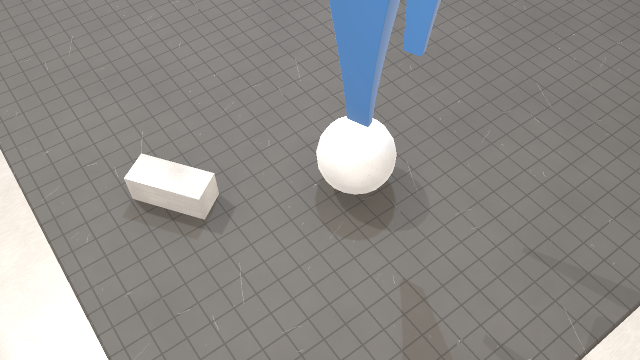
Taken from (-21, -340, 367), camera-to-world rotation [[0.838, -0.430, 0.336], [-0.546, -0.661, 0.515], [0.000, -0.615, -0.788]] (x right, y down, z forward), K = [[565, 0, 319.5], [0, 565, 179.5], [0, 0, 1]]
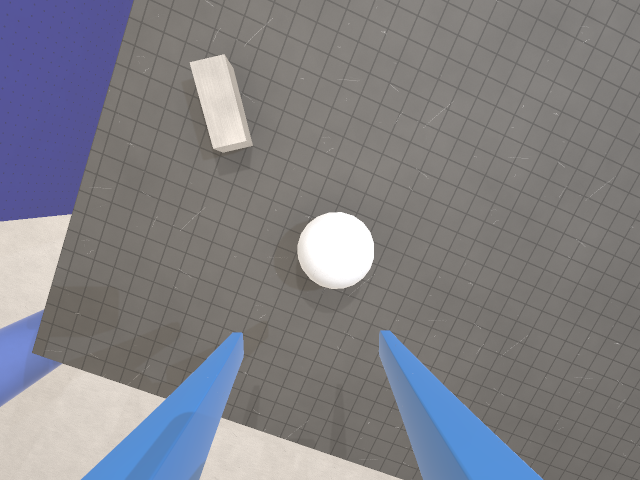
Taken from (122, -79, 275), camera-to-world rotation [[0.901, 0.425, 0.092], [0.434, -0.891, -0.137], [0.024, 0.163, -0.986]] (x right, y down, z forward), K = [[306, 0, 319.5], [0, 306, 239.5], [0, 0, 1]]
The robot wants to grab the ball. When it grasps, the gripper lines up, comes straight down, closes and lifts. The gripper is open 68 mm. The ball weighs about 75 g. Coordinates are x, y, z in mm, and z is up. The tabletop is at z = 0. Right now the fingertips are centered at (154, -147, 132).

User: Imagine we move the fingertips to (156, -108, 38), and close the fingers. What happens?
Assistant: It's held firmly, and lifts cleanly.

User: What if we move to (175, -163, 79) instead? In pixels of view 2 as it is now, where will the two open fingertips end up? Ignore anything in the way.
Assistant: (280, 337) and (379, 335)

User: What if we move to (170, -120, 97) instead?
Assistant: (299, 287) and (410, 286)

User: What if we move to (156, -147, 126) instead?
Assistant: (250, 340) and (381, 338)

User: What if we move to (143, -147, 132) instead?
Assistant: (224, 335) and (360, 333)

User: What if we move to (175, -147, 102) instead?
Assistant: (287, 333) and (399, 331)

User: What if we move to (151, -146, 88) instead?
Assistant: (255, 305) and (361, 304)

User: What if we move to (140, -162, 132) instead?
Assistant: (207, 357) and (342, 355)

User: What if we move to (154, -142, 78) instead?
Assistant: (264, 297) and (365, 296)
